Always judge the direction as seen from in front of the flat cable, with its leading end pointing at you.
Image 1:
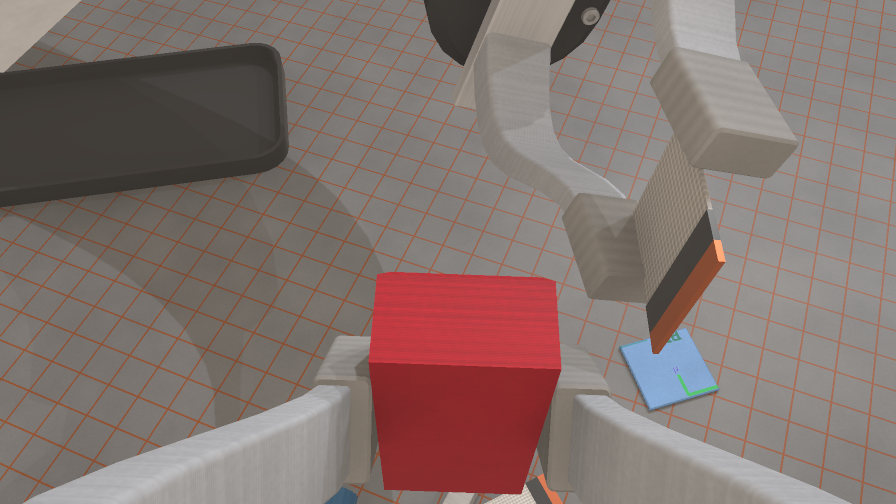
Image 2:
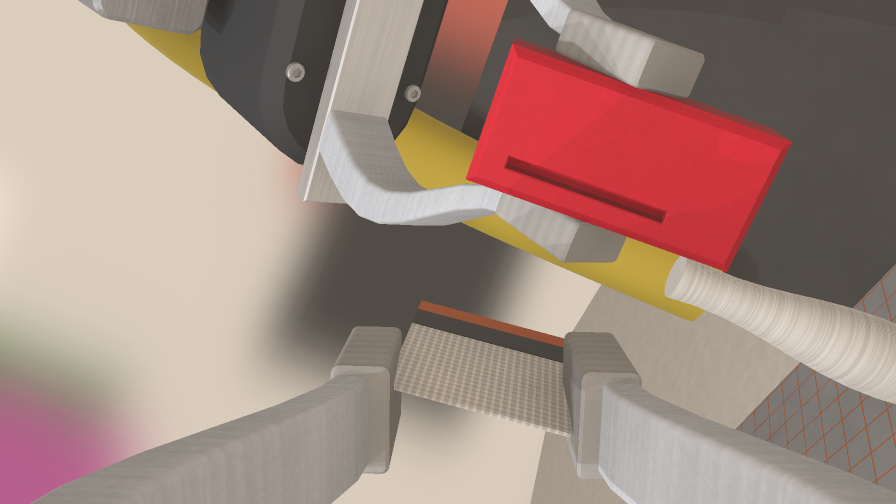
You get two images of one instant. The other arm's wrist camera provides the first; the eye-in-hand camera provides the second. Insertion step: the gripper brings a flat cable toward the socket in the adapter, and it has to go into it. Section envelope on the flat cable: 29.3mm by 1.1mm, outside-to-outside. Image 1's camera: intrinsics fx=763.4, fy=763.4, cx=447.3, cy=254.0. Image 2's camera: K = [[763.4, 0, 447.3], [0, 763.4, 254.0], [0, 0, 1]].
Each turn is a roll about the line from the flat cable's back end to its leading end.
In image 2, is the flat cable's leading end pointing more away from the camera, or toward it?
Away
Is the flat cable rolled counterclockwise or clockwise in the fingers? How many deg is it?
Counterclockwise, 12°
